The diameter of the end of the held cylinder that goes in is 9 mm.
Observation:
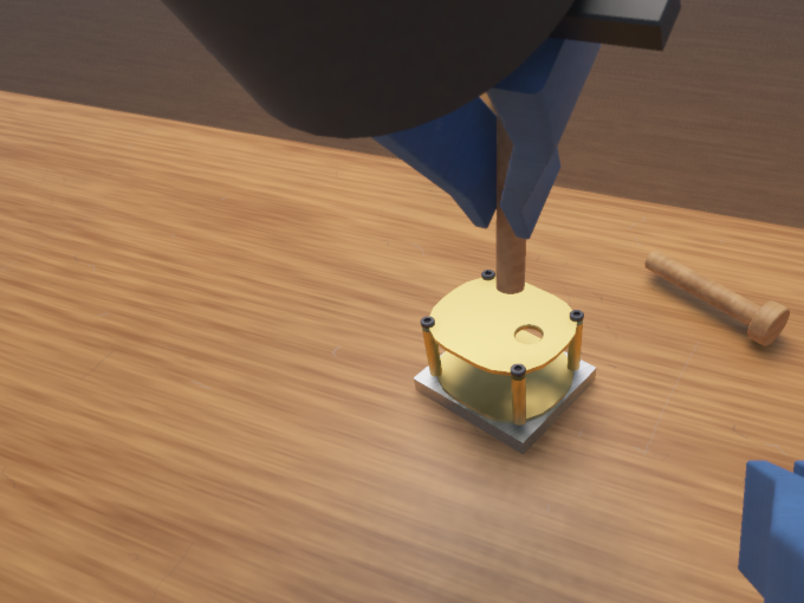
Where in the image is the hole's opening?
(528,334)
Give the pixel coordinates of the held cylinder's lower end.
(510,287)
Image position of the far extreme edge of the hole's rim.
(528,324)
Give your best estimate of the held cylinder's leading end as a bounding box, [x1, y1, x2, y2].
[495, 280, 524, 294]
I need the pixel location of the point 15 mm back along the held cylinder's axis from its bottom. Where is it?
(511,241)
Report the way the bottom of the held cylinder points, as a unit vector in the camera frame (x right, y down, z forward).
[-0.01, 0.76, 0.65]
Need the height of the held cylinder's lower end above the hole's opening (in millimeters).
27.9 mm
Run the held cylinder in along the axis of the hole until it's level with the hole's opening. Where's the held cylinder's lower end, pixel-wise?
(512,352)
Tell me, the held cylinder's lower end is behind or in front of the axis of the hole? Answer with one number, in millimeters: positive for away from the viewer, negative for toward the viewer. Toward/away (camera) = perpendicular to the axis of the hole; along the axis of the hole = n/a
-9.3
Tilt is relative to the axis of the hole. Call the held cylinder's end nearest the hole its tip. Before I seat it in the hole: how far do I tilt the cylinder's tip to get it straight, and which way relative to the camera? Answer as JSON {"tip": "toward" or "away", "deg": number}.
{"tip": "away", "deg": 8.5}
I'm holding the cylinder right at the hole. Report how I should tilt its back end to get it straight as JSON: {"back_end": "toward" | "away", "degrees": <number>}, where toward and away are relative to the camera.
{"back_end": "toward", "degrees": 8.5}
